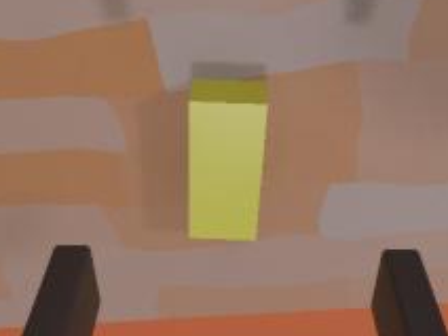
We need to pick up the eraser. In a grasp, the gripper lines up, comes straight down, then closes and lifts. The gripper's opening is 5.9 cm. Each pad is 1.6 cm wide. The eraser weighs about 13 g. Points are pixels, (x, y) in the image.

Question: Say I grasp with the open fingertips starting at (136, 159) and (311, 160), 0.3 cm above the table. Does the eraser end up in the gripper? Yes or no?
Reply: Yes
